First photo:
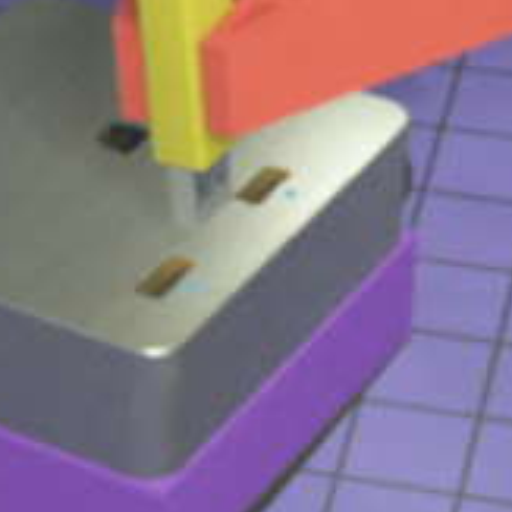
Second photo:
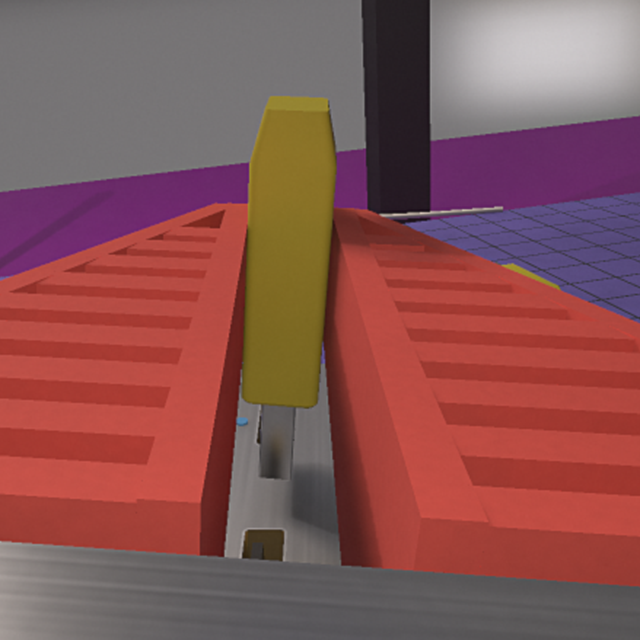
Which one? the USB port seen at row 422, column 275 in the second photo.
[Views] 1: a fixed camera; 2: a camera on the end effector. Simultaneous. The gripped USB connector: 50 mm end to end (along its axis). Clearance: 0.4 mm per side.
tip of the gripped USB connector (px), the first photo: x=203, y=212
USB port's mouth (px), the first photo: x=164, y=277
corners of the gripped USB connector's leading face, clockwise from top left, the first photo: x=173, y=226, x=210, y=192, x=234, y=197, x=197, y=232
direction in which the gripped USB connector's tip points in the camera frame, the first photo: [0.11, 0.90, 0.43]
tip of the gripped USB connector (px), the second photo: x=277, y=455
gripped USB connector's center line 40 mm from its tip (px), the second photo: x=293, y=182
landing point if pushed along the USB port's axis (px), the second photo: x=278, y=477
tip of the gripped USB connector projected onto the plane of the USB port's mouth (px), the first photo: x=203, y=232
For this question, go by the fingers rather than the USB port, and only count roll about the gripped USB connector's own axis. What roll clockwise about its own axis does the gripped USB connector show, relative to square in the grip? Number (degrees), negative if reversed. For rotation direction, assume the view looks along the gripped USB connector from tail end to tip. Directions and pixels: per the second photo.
3
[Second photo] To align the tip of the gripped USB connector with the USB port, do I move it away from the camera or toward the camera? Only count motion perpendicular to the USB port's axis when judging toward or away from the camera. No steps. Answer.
away
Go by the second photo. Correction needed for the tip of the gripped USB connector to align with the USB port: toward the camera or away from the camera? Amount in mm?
away, 14.8 mm
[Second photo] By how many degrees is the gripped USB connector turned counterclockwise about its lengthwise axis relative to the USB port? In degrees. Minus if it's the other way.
0
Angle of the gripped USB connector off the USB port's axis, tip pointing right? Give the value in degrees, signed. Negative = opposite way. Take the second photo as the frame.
-7
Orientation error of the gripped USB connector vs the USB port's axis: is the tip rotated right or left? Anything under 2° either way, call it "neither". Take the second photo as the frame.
left
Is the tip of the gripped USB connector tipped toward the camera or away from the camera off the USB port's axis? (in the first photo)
toward
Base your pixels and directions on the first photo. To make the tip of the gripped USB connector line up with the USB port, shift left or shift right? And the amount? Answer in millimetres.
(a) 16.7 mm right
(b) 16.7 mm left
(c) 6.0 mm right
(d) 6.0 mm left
d
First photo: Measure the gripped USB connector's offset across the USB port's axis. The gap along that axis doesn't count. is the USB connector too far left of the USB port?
no
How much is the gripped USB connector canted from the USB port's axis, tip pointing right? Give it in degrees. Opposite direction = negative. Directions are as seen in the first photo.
6
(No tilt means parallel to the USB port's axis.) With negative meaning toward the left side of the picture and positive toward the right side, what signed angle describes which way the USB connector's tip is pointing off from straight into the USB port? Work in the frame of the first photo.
+6°
